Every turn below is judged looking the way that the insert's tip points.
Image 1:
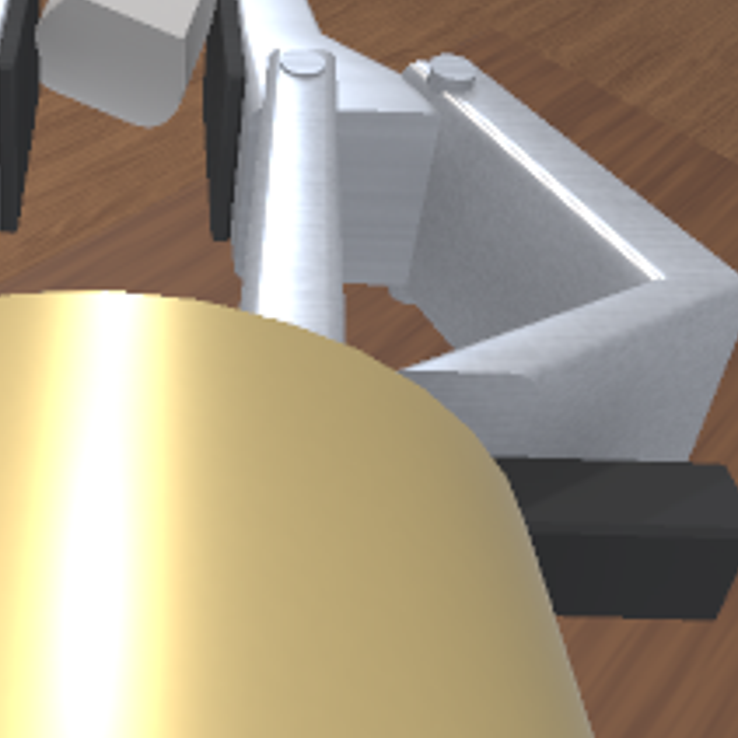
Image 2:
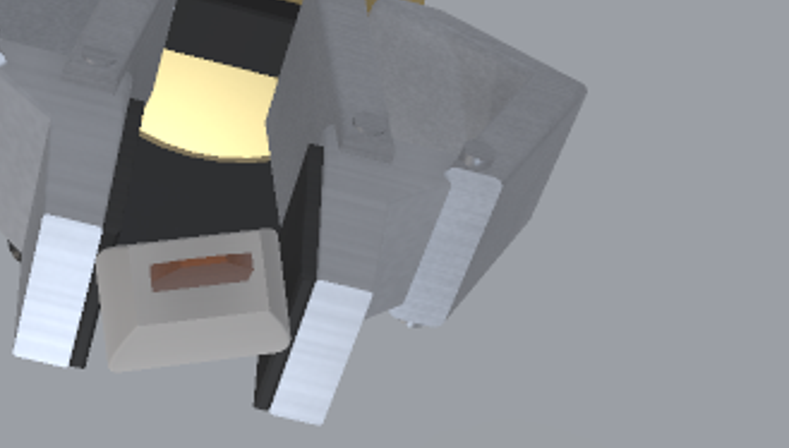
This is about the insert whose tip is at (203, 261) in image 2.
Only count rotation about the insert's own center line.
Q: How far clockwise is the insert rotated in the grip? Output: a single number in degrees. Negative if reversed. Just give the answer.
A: 20
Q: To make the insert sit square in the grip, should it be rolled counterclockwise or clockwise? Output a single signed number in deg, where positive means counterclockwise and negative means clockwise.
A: 20
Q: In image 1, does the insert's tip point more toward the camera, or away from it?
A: Away
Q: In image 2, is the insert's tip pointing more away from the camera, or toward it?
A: Toward
